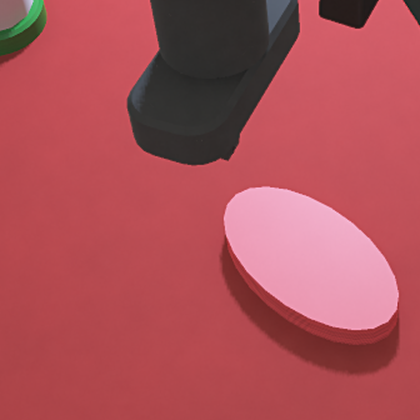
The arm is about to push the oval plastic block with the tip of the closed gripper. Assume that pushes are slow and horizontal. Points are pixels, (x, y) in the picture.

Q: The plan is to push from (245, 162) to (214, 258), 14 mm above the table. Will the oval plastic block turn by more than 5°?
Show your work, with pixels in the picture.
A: In the picture, it goes mostly down.
The center of mass is at (309, 262).
The push's line passes left of the center of mass.
Pushing down, left of the center of mass, turns it counterclockwise.
Answer: Yes.
